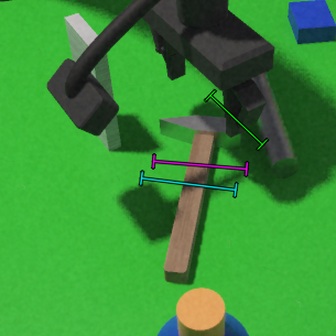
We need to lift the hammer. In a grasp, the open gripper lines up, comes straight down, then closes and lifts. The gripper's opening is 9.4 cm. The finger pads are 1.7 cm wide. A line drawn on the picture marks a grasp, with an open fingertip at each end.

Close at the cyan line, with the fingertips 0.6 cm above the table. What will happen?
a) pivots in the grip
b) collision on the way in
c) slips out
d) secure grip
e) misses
d
